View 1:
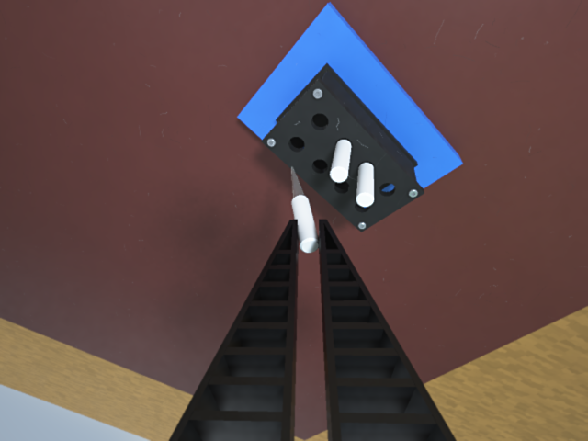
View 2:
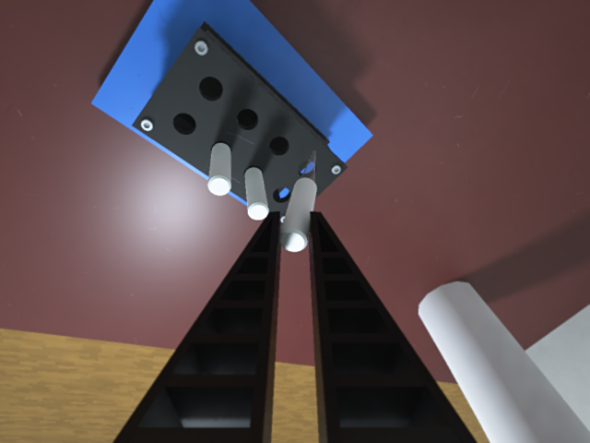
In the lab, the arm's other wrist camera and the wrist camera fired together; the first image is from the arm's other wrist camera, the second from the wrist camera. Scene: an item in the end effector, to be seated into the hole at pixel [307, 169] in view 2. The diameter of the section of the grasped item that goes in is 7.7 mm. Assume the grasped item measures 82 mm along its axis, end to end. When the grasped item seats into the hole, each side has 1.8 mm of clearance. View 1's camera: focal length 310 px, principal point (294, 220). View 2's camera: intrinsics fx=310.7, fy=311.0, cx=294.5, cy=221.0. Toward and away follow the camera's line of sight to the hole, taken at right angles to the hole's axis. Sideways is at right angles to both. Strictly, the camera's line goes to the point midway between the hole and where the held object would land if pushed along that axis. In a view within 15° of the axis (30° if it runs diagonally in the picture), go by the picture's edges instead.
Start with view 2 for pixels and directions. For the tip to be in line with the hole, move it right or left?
left
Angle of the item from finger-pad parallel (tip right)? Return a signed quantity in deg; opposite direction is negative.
8
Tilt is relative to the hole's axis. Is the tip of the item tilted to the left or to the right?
The tip is tilted to the right.
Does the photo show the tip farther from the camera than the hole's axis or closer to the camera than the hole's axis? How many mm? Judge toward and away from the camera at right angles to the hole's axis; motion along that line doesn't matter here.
12.1 mm closer
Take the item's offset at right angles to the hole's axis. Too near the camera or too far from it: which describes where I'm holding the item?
Too near the camera.
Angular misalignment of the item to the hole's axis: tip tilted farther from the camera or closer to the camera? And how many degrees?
9° farther
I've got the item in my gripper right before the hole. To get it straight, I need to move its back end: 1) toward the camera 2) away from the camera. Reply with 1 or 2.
2
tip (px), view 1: (292, 167)
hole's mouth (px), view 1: (296, 144)
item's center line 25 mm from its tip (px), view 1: (296, 186)
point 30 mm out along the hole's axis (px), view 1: (287, 164)
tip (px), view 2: (314, 151)
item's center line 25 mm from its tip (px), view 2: (309, 170)
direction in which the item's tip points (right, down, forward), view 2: [0.14, -0.57, 0.81]
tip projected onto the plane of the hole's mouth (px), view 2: (312, 146)
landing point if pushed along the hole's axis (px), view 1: (293, 163)
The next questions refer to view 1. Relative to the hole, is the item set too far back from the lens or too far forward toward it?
Too far back from the lens, 14.4 mm.
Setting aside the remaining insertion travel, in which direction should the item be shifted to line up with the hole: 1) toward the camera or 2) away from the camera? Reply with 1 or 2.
1
